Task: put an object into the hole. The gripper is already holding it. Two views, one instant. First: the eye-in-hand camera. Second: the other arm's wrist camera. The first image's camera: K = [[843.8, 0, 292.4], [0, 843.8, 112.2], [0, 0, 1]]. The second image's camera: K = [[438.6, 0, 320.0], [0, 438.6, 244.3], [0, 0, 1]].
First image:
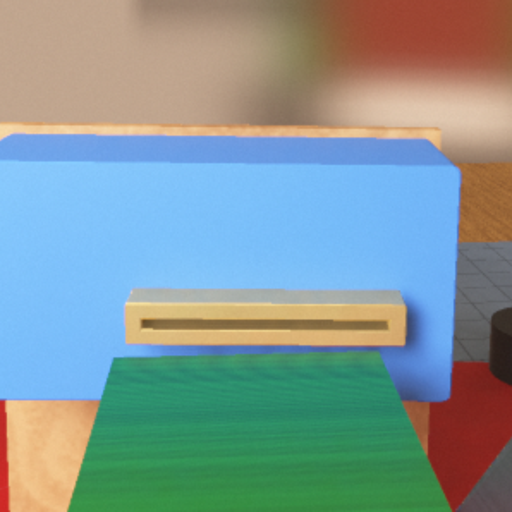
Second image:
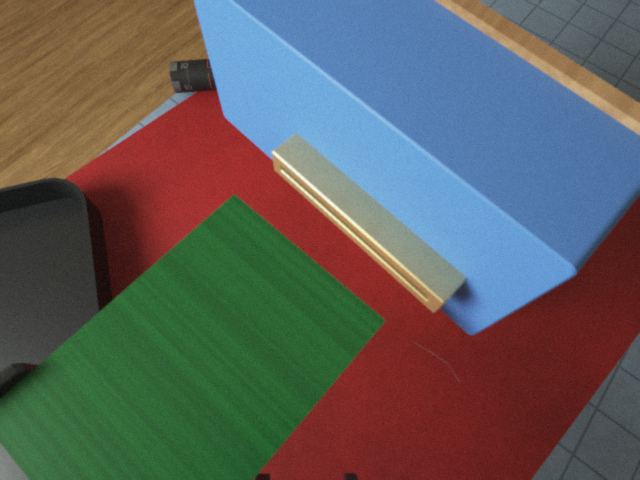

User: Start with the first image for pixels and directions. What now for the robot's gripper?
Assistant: Swing the object's back end 3° left, pivoting on its leading end. Shift the object 4.4 mm right and 2.2 mm towards the camera. Then slide it straight in.
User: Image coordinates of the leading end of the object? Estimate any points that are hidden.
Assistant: (247, 358)
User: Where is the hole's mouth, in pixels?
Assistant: (266, 325)
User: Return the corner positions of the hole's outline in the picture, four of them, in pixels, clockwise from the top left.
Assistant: (141, 319), (390, 320), (390, 331), (141, 329)
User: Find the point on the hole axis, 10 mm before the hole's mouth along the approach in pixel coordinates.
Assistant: (265, 340)
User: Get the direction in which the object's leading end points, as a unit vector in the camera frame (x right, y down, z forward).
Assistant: [-0.09, -0.13, 0.99]
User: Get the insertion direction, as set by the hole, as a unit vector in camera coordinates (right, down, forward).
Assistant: [-0.02, -0.15, 0.99]
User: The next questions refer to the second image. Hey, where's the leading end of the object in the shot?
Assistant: (305, 254)
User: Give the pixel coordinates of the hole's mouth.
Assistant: (350, 229)
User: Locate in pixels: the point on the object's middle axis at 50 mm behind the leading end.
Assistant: (189, 372)
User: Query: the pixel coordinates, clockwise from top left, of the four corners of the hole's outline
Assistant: (280, 165), (429, 298), (426, 300), (281, 170)
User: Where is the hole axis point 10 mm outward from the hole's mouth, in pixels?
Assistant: (328, 249)
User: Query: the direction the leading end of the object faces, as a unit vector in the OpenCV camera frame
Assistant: [0.66, -0.67, 0.33]
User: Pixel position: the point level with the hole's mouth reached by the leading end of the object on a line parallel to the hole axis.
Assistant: (339, 223)
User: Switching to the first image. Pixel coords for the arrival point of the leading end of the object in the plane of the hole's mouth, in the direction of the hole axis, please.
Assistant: (249, 332)
